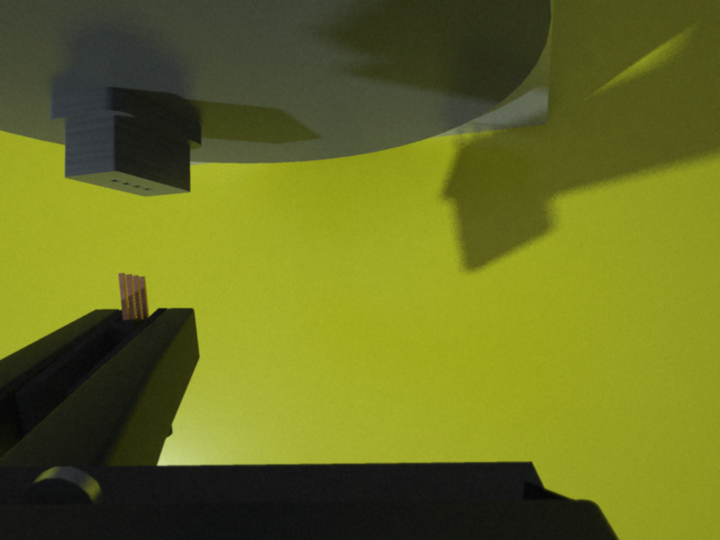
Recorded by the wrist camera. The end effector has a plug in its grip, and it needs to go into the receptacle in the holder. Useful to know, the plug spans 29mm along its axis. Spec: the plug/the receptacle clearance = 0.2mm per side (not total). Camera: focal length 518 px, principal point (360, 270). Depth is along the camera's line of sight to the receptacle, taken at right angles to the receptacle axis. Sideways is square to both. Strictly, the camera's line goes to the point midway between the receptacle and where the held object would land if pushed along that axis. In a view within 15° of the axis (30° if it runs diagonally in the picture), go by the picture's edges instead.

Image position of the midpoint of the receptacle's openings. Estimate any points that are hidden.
(132, 185)
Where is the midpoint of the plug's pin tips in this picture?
(132, 275)
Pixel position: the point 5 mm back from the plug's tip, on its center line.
(135, 304)
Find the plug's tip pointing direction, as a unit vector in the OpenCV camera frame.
[-0.14, -0.99, 0.09]
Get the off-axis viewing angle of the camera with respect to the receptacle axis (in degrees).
79°
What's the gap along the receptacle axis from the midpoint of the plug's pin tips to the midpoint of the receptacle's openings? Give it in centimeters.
1.6 cm
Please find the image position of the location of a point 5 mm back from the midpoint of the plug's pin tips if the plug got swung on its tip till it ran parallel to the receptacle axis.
(132, 304)
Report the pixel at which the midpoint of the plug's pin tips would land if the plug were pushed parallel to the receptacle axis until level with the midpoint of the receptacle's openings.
(132, 185)
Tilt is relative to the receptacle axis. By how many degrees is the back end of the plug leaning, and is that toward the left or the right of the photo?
5°, toward the right.
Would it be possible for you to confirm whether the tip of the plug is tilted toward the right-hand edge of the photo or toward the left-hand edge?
It is tilted toward the left-hand edge.
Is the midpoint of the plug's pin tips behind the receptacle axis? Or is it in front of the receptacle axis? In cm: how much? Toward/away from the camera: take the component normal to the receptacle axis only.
0.0 cm
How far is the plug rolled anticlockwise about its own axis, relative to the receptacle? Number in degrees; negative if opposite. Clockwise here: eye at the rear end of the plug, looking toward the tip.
-18
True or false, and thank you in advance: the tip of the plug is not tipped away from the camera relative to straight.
False
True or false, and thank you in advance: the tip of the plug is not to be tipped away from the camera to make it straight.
True
